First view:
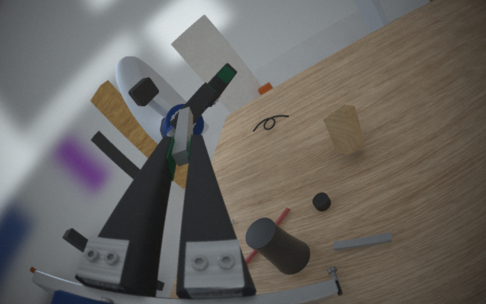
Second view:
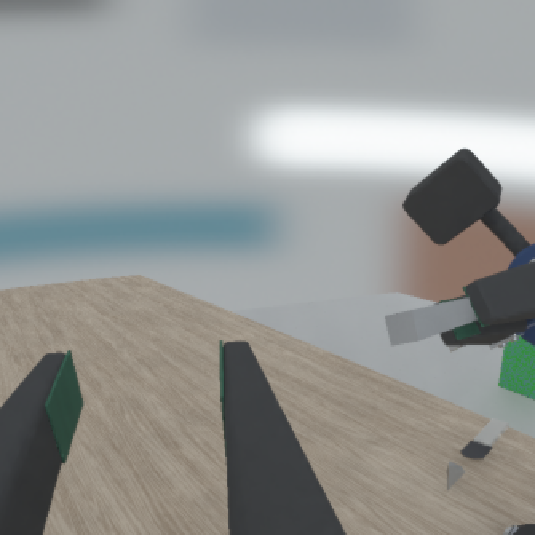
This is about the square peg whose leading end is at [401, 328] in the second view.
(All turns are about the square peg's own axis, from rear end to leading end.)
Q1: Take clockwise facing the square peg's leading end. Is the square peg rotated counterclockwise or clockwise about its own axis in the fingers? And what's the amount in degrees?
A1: 16.0° clockwise
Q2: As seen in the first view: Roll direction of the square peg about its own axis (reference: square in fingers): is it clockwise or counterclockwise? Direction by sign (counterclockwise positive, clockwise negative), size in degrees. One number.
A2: 16.0
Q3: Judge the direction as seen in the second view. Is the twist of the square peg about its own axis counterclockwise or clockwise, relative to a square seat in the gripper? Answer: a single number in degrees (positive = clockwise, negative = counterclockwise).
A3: 16.0
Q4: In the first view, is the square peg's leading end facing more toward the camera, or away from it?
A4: Away
